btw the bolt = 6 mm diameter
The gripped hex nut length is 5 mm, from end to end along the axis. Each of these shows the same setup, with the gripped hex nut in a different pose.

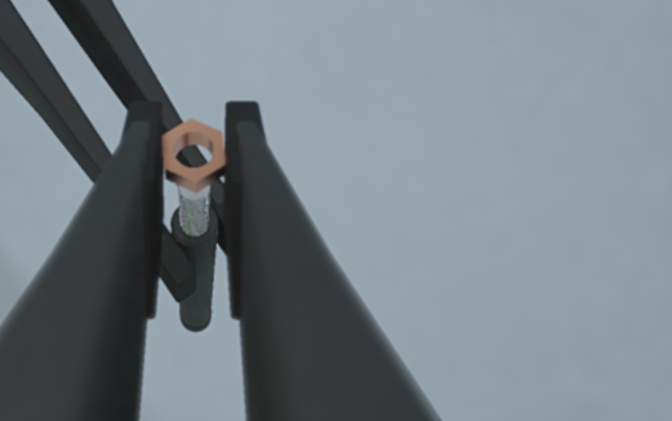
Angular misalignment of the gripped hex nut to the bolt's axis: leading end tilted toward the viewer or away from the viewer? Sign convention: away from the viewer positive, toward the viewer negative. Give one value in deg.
-2
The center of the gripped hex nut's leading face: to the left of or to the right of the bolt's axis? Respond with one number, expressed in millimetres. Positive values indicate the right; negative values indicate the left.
0.1
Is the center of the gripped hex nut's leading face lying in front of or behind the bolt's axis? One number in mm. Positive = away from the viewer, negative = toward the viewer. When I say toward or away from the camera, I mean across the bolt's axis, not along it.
-1.8
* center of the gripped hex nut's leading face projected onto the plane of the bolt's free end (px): [194, 195]
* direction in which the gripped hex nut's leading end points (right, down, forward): [0.02, 0.44, 0.90]
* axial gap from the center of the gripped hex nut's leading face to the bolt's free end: 17.2 mm

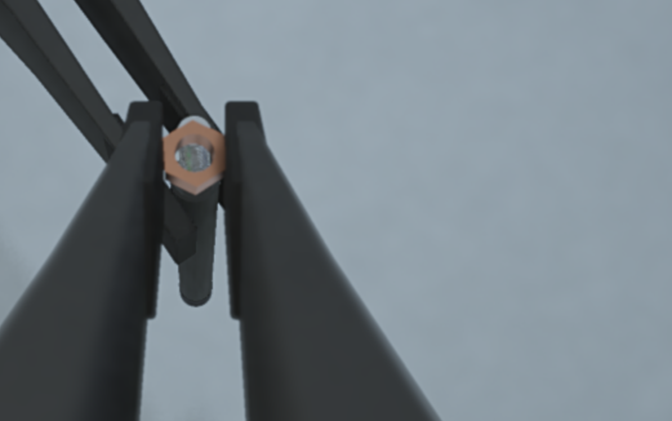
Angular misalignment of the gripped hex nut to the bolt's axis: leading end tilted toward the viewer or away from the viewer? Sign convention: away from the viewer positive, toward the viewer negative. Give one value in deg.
4
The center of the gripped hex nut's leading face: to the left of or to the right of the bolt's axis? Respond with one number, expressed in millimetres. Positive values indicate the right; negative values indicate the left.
-0.3
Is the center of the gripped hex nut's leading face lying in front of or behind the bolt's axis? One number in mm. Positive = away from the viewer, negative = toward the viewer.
-7.6
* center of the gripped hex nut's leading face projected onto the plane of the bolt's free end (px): [193, 172]
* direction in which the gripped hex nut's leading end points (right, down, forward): [-0.04, 0.34, 0.94]
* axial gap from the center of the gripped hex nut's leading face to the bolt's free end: 5.0 mm

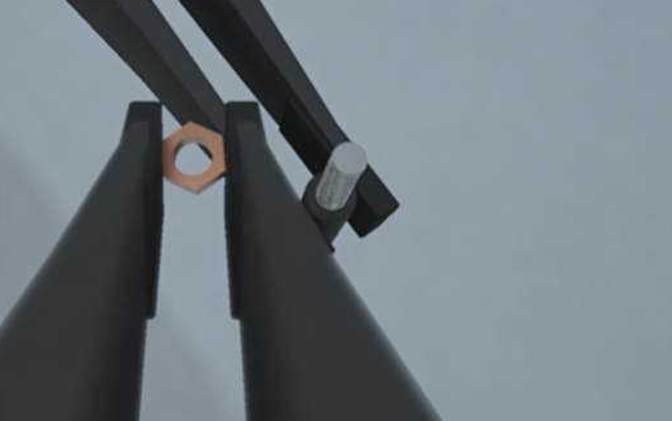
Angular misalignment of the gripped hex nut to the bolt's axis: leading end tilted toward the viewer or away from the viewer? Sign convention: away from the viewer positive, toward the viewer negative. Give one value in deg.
6
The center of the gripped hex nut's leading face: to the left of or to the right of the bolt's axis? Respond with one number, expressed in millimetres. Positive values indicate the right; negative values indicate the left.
-24.5
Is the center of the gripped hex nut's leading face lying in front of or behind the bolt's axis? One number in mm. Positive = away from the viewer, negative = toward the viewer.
-6.8
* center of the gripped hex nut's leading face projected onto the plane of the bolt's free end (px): [195, 165]
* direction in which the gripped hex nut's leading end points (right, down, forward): [0.07, 0.26, 0.96]
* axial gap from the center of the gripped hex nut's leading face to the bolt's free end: 1.6 mm

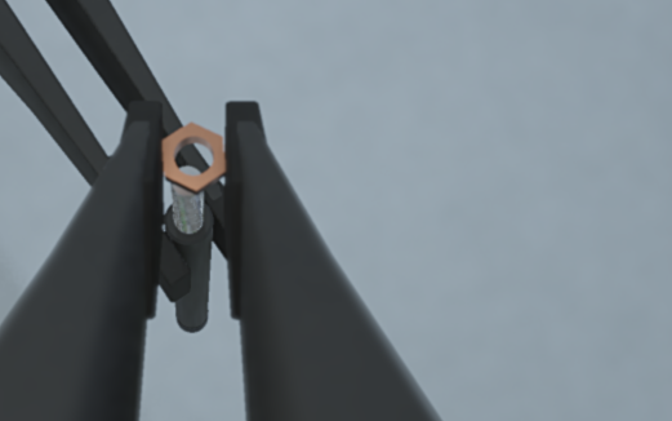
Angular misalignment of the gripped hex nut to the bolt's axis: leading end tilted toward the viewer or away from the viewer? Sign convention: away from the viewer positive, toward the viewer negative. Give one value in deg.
9
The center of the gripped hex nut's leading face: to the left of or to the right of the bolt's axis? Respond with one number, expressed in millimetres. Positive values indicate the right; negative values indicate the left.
1.2
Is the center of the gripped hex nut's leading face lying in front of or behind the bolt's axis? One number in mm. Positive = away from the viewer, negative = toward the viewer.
-0.6
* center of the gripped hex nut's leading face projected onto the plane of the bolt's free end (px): [194, 184]
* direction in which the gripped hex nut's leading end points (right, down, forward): [0.02, 0.25, 0.97]
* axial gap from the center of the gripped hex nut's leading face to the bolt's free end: 11.0 mm

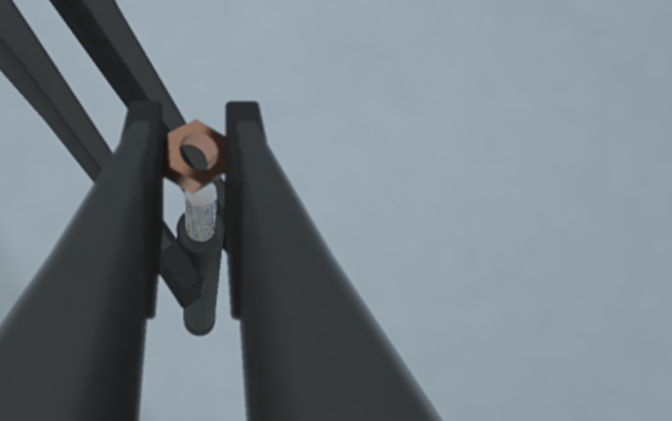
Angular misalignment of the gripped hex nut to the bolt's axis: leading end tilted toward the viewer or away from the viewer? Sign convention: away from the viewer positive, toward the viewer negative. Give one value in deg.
0
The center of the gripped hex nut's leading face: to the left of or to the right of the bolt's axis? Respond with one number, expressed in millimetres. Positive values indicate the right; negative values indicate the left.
-1.9
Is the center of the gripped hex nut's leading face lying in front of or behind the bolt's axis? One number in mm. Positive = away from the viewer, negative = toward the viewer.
-0.5
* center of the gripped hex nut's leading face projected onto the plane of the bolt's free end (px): [190, 194]
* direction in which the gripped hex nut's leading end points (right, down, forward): [-0.28, 0.39, 0.88]
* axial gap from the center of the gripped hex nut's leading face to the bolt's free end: 16.8 mm

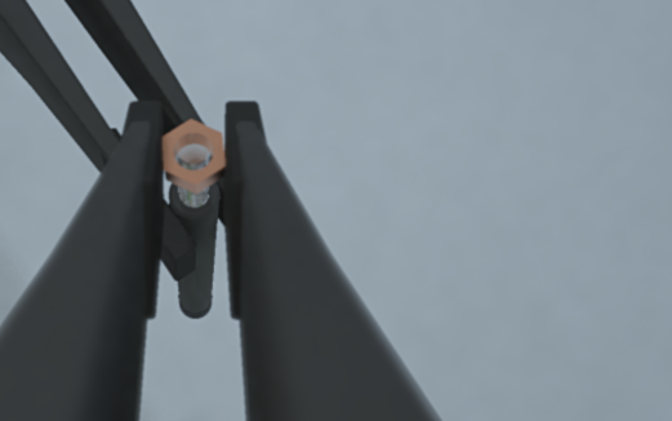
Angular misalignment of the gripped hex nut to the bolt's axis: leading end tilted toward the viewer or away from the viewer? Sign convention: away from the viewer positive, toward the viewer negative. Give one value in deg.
1
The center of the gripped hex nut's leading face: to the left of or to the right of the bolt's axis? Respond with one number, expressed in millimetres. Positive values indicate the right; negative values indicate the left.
0.1
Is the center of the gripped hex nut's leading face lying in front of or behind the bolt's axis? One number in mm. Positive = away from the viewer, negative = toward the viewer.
-3.7
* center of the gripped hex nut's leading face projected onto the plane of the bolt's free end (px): [194, 169]
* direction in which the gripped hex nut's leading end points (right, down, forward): [0.03, 0.39, 0.92]
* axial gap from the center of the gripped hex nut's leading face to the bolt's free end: 3.4 mm
